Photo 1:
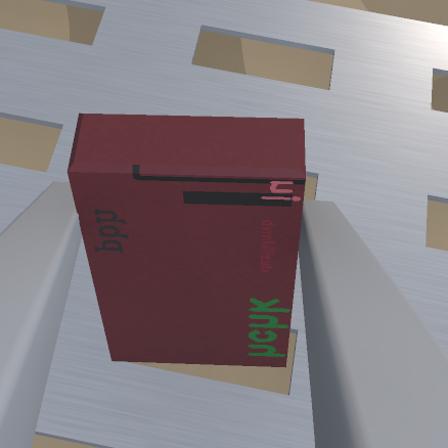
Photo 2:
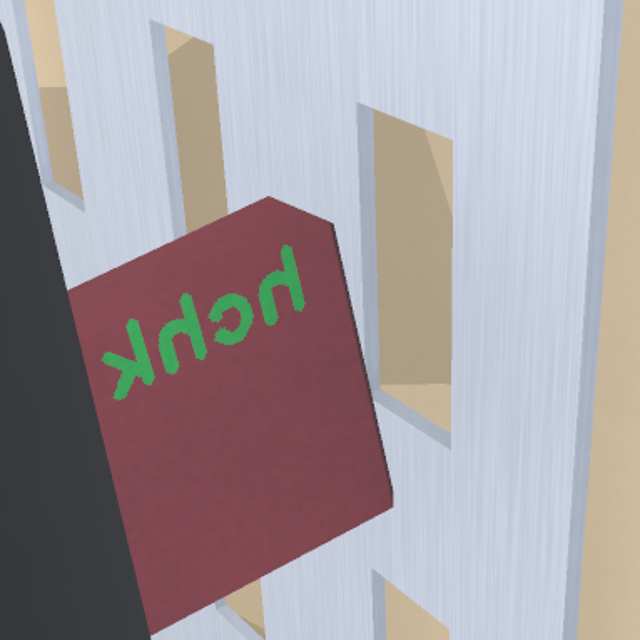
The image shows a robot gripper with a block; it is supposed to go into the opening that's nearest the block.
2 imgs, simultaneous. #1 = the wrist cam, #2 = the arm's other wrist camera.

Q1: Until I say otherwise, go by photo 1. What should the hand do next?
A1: Tilt the block's rear end 6.0° to the right and 3.9° nearer to the camera, pivoting on its tip. Roll it 7.5° clockwise, as seen from its rear end. Move the block 1.3 mm to the right and 3.7 mm further from the camera. Then push it straight in.
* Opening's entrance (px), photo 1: (207, 344)
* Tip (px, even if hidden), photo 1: (200, 340)
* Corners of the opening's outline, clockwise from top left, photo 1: (130, 296), (298, 329), (289, 395), (113, 359)
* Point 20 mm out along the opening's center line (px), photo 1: (216, 292)
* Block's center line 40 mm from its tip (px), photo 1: (190, 184)
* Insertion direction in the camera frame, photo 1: [-0.08, 0.58, 0.81]
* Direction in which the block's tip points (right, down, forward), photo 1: [0.02, 0.65, 0.76]
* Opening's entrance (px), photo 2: (404, 280)
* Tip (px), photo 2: (339, 350)
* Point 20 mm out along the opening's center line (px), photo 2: (211, 364)
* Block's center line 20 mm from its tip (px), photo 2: (129, 455)
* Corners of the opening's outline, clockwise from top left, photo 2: (356, 101), (453, 140), (450, 450), (365, 395)
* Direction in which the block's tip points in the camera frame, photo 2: [0.88, -0.43, 0.19]
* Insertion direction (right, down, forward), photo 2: [0.88, -0.37, 0.30]
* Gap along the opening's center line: 10.0 mm
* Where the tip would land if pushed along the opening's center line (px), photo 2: (434, 308)
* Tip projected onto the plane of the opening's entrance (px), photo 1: (196, 363)

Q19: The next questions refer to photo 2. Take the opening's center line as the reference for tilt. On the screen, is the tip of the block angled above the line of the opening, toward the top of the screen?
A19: Yes
